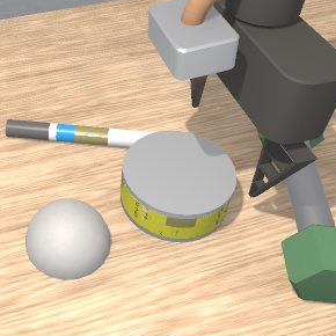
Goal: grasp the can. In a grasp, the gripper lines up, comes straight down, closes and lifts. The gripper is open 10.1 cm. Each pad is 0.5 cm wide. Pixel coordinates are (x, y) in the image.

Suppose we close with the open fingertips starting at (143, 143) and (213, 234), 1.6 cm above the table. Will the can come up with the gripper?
Yes.
